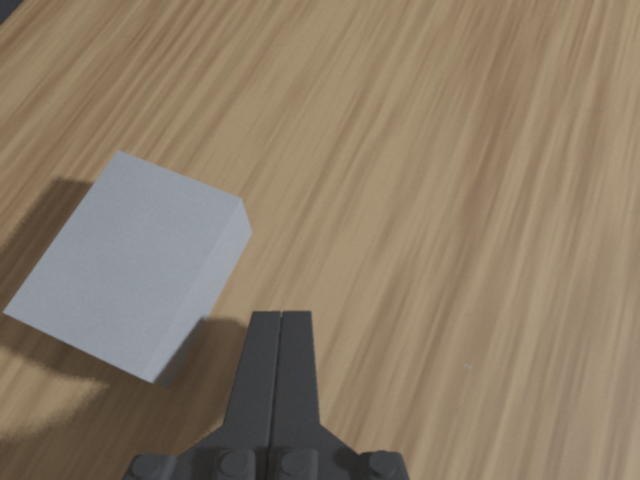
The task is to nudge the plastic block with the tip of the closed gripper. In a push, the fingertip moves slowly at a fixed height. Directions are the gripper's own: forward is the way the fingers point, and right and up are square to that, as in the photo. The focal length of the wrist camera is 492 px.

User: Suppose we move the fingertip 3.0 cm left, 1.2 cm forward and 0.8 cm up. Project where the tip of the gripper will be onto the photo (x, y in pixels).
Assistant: (175, 281)

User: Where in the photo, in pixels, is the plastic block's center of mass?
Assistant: (142, 267)

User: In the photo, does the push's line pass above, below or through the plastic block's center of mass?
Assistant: Through it

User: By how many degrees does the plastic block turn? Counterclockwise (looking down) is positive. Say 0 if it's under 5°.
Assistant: 0

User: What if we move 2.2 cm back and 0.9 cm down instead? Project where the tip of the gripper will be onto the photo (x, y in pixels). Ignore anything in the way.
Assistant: (279, 426)
